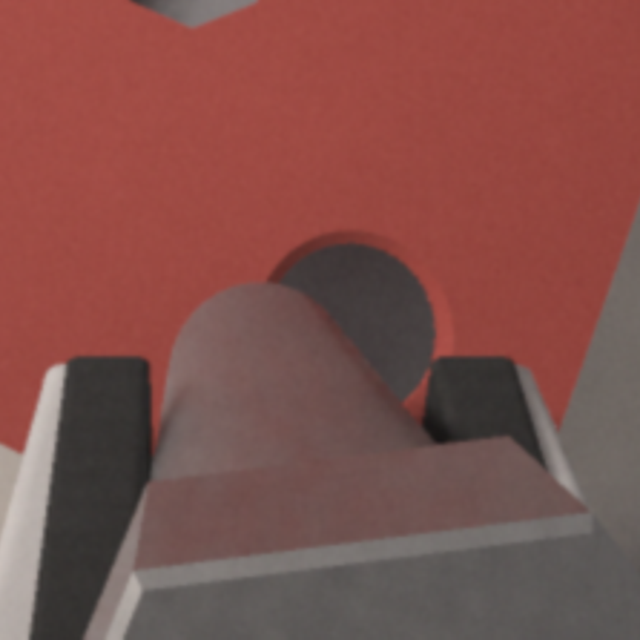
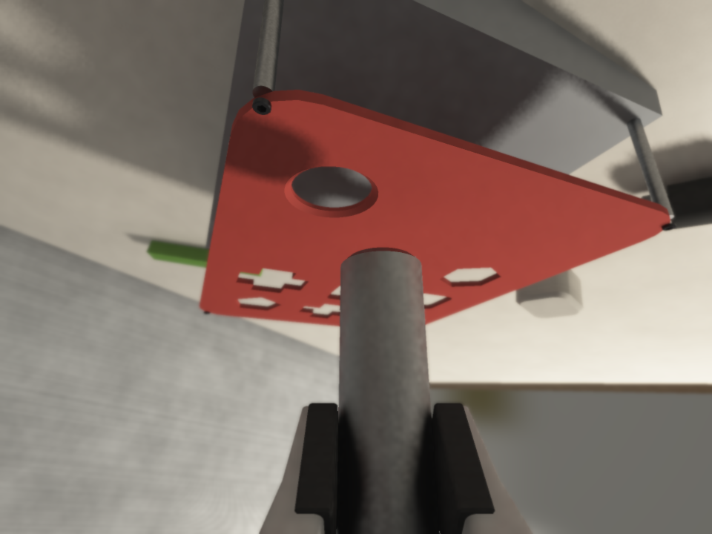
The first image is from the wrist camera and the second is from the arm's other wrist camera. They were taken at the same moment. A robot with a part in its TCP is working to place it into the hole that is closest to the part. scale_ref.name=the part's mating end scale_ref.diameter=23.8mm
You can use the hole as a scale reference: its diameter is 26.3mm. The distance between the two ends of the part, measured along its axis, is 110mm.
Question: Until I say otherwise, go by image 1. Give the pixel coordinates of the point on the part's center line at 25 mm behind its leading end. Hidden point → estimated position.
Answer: [271, 418]
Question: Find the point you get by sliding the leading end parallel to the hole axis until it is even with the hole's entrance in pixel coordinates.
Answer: [252, 345]
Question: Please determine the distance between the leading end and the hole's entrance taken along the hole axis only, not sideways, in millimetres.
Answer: 24
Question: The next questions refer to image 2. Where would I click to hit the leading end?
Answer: [380, 261]
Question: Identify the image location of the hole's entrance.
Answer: [331, 194]
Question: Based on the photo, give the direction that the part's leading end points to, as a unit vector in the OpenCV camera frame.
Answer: [0.00, -0.93, 0.37]
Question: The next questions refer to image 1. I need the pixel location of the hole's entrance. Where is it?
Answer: [352, 333]
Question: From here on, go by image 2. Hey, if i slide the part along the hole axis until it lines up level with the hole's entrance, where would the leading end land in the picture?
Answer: [378, 191]
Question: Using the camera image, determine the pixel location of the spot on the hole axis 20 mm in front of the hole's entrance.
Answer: [330, 251]
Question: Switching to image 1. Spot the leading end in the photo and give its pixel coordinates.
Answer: [260, 375]
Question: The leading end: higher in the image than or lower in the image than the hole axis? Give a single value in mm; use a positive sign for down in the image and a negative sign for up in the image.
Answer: 2
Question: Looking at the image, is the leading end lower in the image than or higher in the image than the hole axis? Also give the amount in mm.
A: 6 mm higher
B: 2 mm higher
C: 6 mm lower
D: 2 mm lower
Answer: D
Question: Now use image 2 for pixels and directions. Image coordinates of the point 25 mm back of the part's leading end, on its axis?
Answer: [382, 345]
